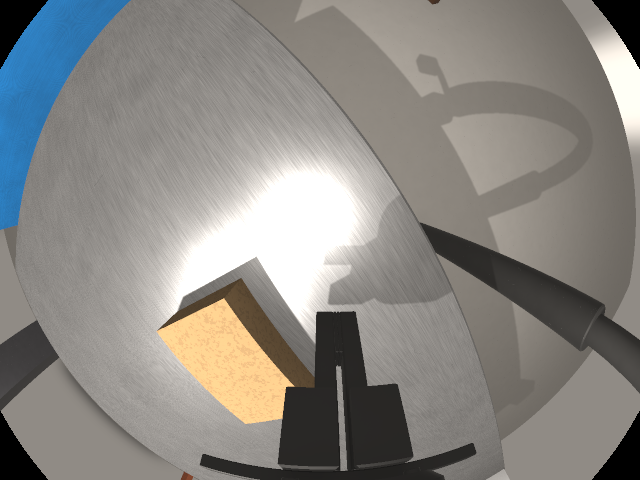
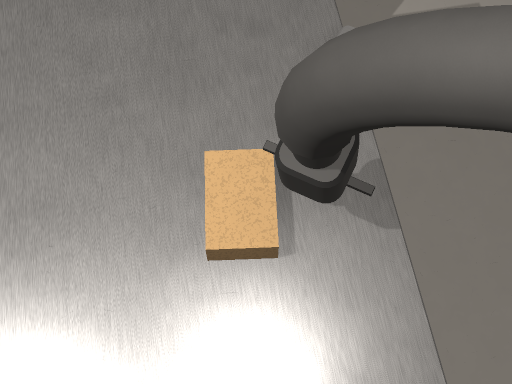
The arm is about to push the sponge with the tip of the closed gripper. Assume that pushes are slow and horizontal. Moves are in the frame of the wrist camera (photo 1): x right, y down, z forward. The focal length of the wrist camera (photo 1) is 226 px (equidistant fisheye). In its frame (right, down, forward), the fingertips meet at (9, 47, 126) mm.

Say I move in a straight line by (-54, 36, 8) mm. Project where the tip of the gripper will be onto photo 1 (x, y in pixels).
(254, 361)

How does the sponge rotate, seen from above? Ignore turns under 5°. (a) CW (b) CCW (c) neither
c
